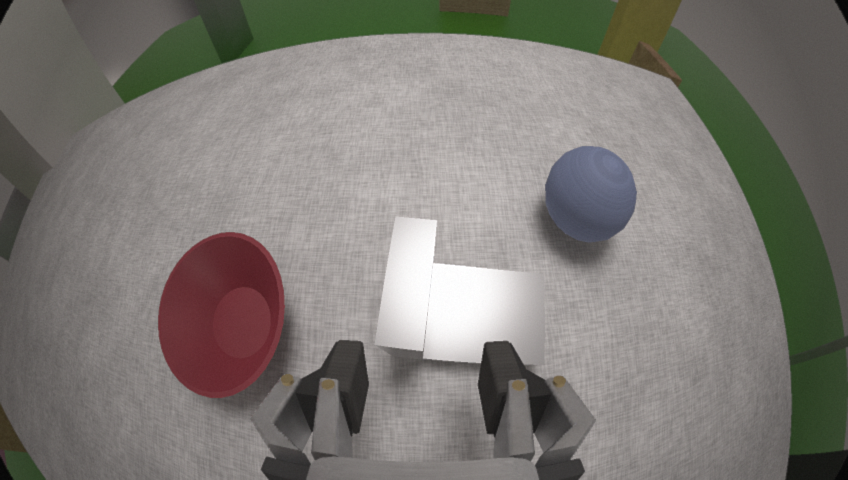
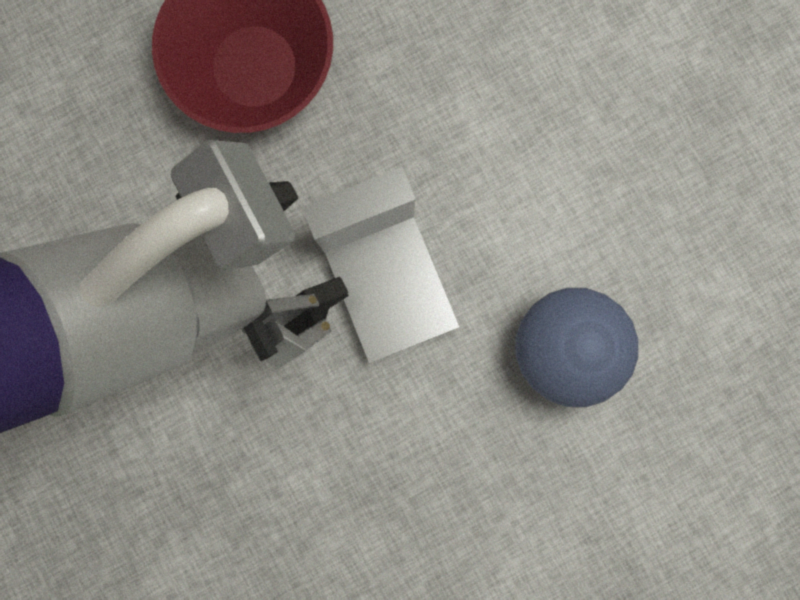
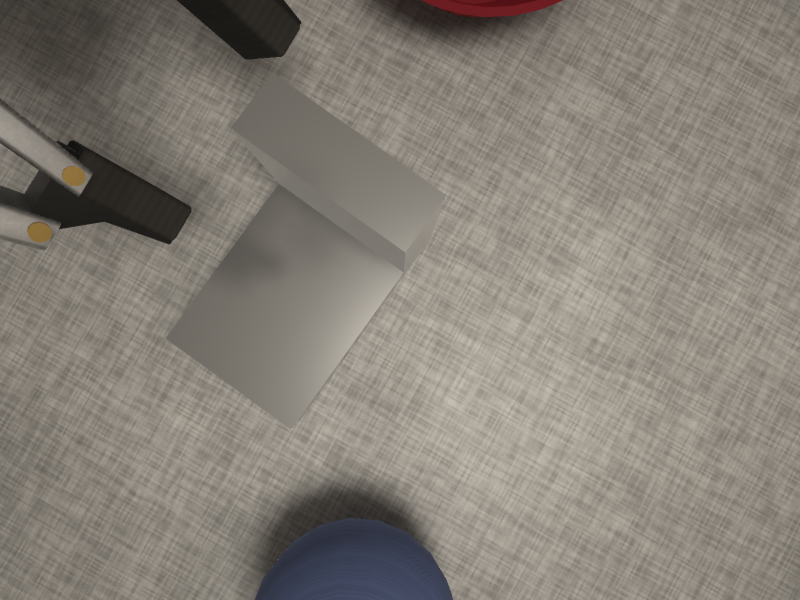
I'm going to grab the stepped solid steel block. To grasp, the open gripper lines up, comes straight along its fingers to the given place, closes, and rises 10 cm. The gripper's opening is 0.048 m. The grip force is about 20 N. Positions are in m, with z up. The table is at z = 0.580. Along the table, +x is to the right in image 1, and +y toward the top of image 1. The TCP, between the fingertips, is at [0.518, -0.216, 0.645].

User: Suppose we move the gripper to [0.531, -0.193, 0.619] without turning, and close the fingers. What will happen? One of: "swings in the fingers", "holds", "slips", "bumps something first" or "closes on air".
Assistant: bumps something first
